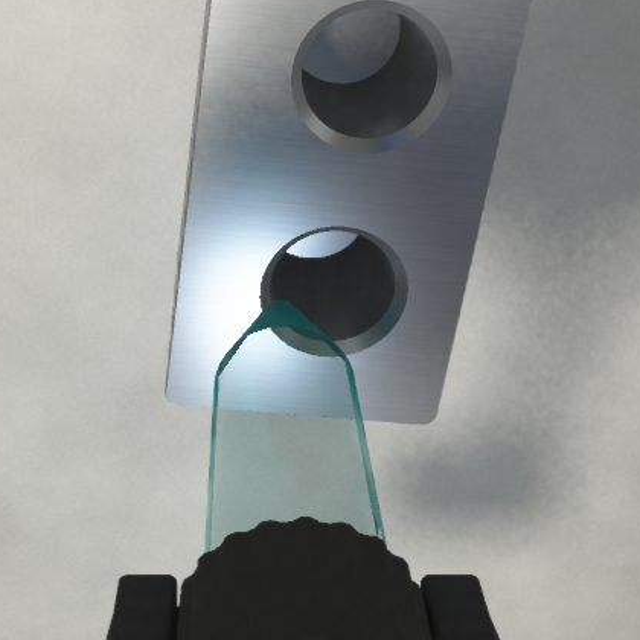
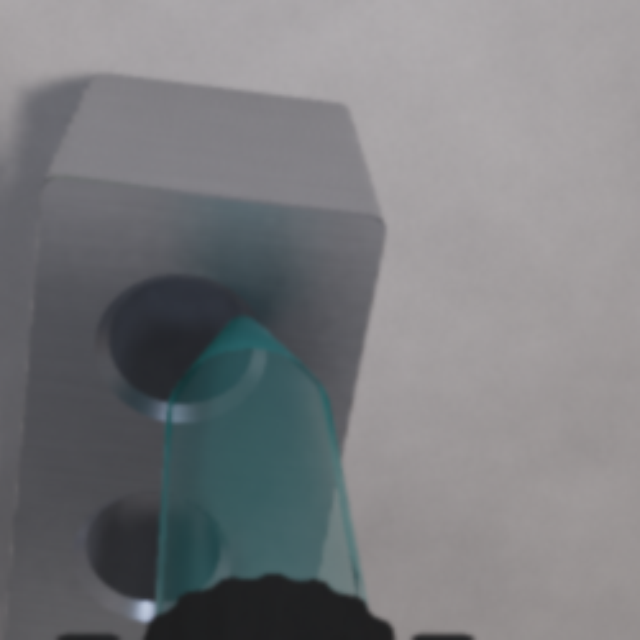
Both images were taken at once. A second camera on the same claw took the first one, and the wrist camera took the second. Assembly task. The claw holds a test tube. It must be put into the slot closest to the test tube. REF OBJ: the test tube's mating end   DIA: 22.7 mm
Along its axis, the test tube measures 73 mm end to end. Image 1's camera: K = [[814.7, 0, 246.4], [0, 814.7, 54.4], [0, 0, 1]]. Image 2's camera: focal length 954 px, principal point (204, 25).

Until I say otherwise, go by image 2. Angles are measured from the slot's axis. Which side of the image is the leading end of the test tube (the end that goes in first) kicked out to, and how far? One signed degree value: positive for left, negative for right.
1.9°
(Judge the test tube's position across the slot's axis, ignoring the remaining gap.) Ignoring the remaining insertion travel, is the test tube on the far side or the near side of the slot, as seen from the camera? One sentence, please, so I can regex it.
It is on the near side.
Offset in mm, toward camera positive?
4.1 mm
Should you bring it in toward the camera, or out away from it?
Out away from it
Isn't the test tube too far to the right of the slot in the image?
Yes
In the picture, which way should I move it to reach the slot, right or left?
left
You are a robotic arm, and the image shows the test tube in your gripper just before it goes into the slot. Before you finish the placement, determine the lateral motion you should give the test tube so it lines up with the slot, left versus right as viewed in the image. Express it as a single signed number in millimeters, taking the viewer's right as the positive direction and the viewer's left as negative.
-9.8 mm
